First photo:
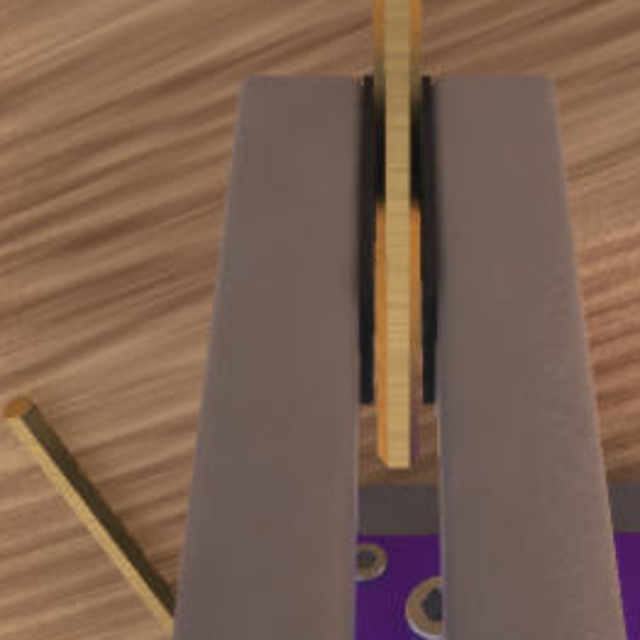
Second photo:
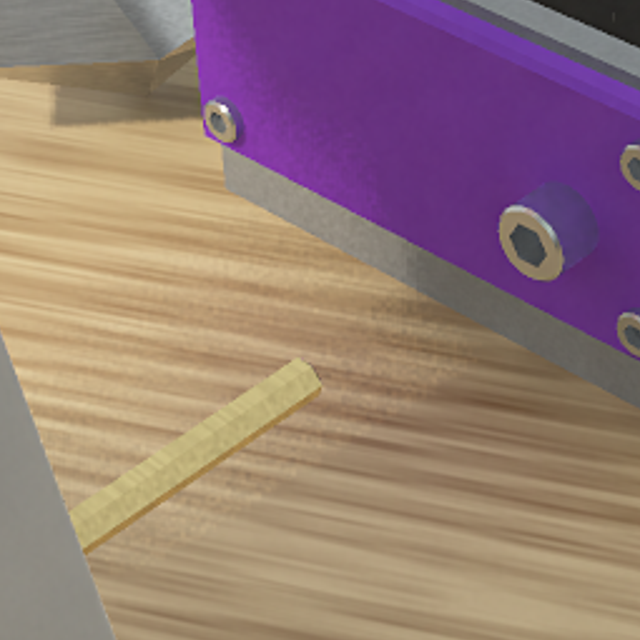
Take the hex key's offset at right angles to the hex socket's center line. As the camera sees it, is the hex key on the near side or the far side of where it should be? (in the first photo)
the near side
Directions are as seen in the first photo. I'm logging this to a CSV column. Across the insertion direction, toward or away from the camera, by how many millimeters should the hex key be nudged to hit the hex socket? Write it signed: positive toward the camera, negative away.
-3
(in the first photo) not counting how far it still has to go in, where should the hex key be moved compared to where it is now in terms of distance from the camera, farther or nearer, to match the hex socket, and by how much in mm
farther, 3 mm
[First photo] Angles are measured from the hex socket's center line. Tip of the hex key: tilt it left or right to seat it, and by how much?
Right by 8.6°
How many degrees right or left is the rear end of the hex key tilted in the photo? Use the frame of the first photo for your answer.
8.6° right.
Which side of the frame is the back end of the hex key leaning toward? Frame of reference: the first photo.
Right
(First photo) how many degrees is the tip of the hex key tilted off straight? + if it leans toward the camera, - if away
+5.4°
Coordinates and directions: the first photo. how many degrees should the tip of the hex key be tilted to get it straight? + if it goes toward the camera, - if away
-5.4°
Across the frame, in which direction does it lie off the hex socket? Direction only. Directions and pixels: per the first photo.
left
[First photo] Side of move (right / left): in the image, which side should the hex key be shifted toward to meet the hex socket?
Right
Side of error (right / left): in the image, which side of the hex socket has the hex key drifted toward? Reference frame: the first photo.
Left
